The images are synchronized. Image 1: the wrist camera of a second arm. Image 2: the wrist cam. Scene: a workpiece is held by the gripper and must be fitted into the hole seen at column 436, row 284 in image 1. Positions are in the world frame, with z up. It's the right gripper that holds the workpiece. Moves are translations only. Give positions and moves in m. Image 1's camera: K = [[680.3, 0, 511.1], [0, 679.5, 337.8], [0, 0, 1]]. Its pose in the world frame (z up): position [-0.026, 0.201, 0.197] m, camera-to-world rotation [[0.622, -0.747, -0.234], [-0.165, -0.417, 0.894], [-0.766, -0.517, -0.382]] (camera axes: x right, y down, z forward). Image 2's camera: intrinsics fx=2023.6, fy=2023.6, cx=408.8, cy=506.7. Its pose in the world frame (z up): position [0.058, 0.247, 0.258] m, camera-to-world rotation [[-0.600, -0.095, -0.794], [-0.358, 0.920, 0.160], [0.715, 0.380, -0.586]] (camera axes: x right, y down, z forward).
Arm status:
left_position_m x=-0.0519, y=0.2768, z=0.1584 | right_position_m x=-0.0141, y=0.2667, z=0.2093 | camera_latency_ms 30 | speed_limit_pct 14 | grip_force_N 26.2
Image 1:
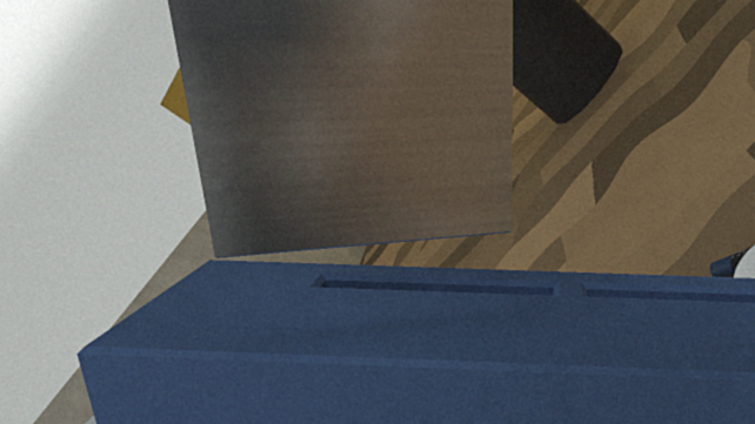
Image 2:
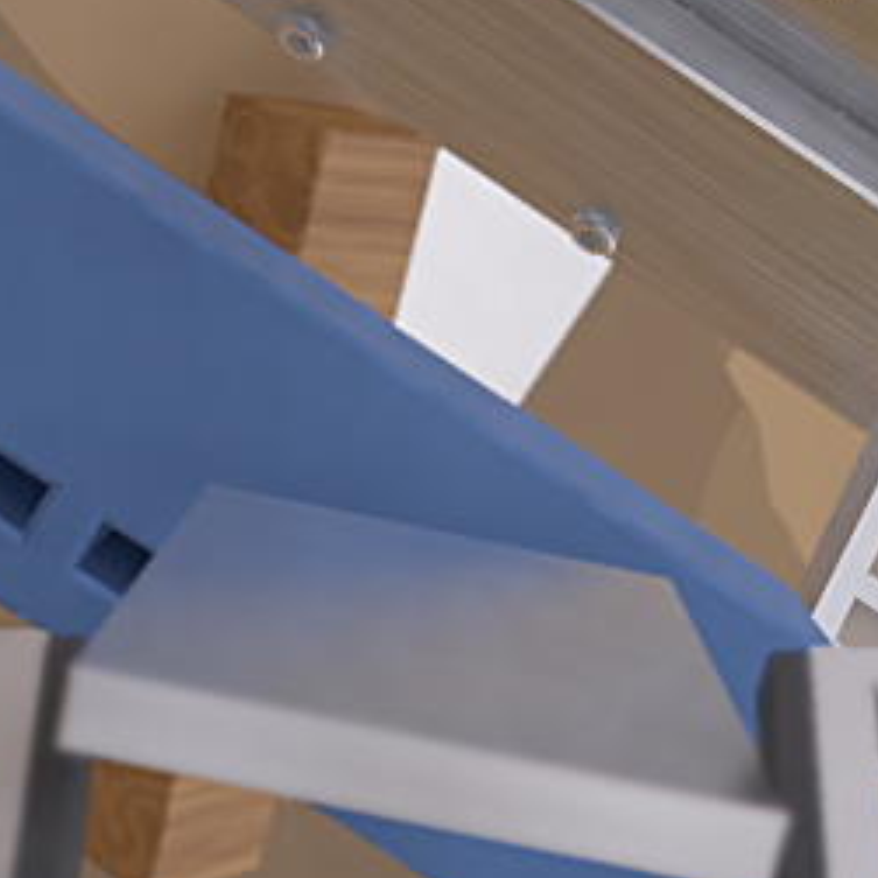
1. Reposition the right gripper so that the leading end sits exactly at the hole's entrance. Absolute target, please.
x=-0.0173, y=0.2794, z=0.1976
